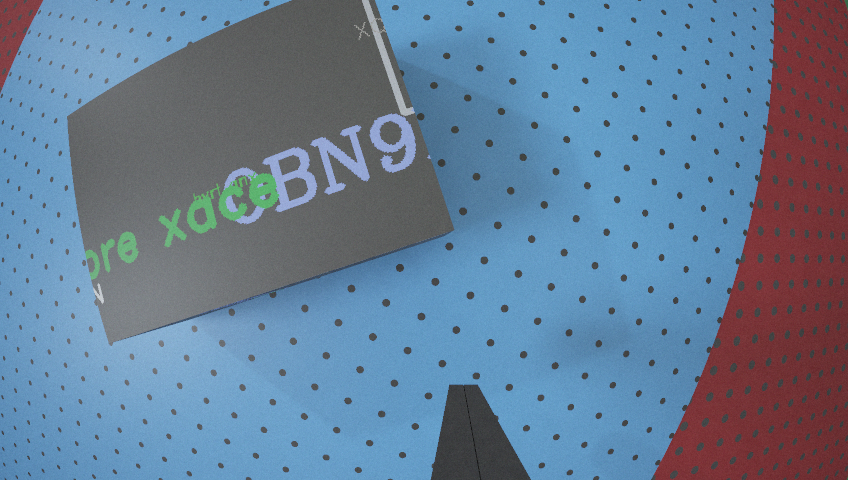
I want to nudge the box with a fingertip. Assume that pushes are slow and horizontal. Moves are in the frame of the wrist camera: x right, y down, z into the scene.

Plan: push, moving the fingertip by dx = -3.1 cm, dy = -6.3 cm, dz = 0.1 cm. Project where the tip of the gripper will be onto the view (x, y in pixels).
(337, 150)

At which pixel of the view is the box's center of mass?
(251, 174)

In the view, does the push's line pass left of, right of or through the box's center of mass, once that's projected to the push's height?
Right of it

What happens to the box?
It slides, and turns counterclockwise by about 25° (seen from above).
